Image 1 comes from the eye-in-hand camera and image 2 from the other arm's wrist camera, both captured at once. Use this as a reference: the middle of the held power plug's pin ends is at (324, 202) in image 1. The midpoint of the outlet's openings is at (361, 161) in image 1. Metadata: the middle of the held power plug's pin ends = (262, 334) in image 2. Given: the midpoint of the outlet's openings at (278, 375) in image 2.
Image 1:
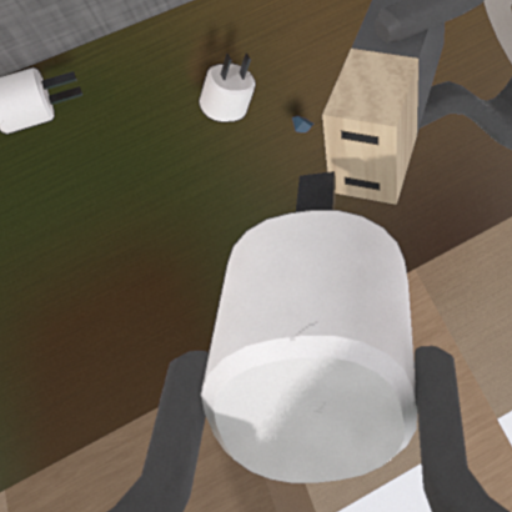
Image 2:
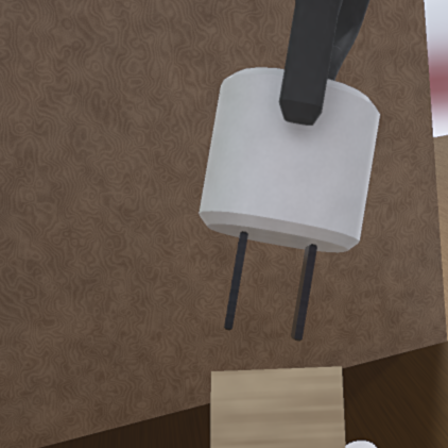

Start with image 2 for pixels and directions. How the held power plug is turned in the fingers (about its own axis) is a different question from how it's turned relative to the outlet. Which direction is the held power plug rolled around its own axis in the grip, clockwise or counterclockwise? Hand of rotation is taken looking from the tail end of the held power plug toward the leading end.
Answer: Counterclockwise
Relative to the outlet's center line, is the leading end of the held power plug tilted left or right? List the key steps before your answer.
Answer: Leading end at (262, 334)
30 mm back along its center line: (288, 175)
If it were straight, that would be at (260, 186)
The difference has a component of 28.3 px right
At about 5.23 px/mm, that's 28.3 / 5.23 = 5.4 mm
Its tail end leans asin(5.4 / 30) = 10° that way, so its leading end points left
Answer: Left
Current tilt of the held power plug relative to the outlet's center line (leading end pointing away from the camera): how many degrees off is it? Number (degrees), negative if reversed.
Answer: 16
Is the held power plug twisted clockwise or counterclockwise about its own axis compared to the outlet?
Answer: Counterclockwise
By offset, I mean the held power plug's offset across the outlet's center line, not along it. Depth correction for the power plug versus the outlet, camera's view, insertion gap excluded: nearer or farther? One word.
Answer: nearer
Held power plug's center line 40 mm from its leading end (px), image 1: (312, 391)
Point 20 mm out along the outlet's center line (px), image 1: (330, 248)
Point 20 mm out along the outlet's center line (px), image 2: (276, 267)
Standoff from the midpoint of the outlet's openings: 8.6 mm
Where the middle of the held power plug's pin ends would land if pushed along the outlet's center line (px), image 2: (262, 381)
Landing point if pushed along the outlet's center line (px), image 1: (337, 168)
